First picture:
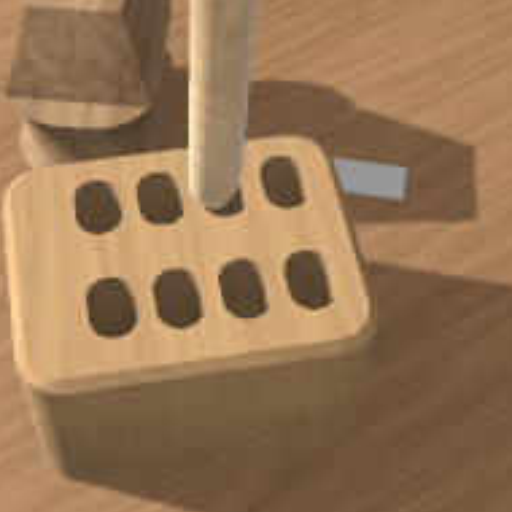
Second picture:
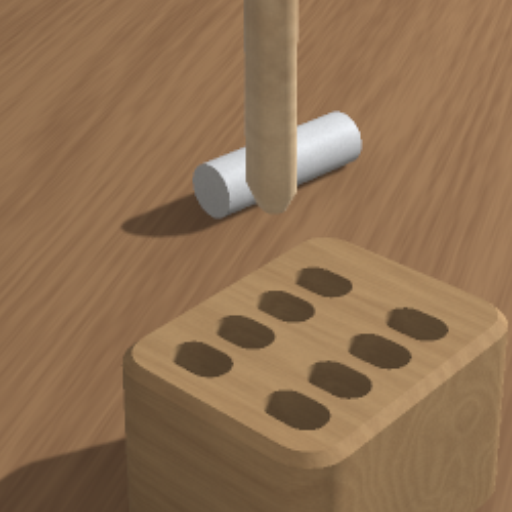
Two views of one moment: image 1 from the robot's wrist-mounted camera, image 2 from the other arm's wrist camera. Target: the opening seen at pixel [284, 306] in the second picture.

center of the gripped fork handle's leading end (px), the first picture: (215, 191)
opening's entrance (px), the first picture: (178, 297)
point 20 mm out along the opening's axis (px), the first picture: (175, 228)
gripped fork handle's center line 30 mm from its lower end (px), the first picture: (221, 44)
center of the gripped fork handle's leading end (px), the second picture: (271, 204)
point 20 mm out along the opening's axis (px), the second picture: (284, 212)
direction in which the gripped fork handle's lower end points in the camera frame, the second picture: [0.04, 0.91, 0.41]
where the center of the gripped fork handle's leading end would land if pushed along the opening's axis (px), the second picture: (270, 325)
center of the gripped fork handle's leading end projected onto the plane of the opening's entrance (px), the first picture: (213, 281)
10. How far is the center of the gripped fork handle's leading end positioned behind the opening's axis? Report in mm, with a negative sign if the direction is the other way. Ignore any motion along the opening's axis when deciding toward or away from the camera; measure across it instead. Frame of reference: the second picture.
-6.4
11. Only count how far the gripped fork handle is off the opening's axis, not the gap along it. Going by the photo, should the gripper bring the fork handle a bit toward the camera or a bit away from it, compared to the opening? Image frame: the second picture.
A bit away from the camera, 6.4 mm.
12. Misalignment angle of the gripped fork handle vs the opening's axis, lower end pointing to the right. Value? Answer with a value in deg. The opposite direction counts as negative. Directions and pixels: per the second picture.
0
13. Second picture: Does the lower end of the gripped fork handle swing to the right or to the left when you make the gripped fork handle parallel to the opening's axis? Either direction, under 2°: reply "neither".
neither
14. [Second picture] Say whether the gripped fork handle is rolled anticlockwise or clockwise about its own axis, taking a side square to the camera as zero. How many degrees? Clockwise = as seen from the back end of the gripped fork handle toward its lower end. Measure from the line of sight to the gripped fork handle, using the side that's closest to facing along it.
anticlockwise, 26°
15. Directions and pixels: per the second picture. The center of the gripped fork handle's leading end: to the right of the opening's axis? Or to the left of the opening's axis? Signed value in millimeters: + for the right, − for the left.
-2.5
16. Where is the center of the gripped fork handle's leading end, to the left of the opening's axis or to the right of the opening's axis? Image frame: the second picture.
left
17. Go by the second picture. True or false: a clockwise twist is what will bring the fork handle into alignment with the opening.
False
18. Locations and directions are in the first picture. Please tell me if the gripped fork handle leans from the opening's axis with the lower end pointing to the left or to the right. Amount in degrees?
left, 1°
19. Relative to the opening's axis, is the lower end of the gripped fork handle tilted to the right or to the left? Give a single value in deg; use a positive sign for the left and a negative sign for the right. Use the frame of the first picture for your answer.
+1
